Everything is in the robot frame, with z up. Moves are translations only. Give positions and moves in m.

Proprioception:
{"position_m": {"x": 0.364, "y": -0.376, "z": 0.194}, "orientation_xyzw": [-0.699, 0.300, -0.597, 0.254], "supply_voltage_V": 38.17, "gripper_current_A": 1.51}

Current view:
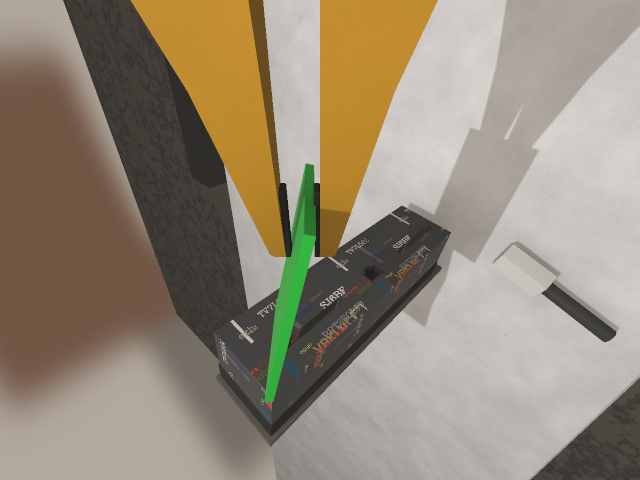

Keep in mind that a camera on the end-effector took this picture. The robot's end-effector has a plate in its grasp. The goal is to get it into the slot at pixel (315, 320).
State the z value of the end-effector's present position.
0.194 m
